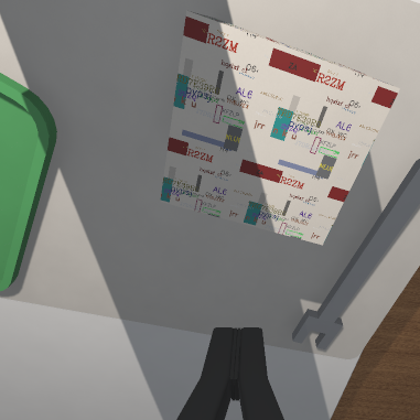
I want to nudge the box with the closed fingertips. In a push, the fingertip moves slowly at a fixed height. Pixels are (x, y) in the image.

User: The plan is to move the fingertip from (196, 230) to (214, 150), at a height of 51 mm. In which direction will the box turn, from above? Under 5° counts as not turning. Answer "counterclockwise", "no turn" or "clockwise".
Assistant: clockwise

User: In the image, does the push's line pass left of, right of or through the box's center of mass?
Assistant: Left of it
